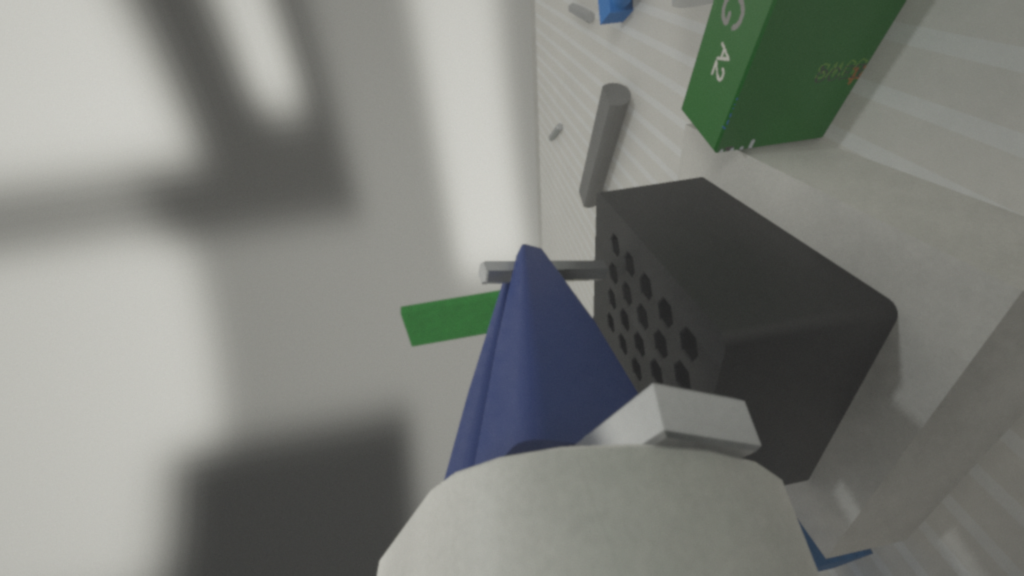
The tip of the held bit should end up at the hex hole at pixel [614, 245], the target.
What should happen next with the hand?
Tilt the held bit's rear end 7.1° toward the bottom of the picture and 22.3° further from the camera, pivoting on its leading end. Turn it 19.9° anticlockwise, as seen from its rear end. Shift the held bit 7.0 mm toward the top of the picture and 6.6 mm nearer to the camera. Then slide it straight in.
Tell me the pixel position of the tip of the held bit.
(601, 270)
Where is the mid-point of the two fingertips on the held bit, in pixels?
(521, 264)
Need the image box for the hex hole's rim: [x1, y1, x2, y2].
[610, 234, 619, 257]
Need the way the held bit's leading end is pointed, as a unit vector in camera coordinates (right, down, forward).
[0.89, -0.04, 0.45]
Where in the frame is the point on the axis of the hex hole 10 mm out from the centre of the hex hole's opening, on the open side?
(583, 250)
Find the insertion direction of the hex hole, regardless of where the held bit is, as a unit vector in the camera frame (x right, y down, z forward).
[0.98, -0.16, 0.08]
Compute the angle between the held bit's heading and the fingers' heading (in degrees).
71.1
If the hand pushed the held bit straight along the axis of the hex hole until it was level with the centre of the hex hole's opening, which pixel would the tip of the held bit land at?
(611, 268)
